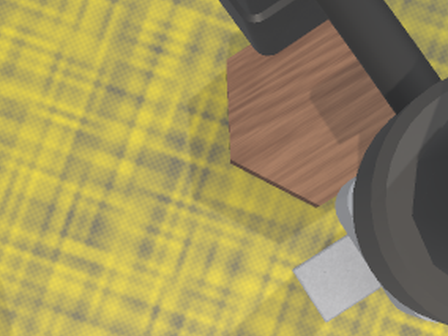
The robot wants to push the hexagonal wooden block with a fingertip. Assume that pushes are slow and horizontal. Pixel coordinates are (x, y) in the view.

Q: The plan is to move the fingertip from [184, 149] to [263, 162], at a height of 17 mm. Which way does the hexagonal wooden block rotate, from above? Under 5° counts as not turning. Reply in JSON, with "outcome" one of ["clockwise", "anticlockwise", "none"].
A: {"outcome": "anticlockwise"}

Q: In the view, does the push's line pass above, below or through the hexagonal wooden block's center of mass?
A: Below it

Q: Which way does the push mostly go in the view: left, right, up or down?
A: right
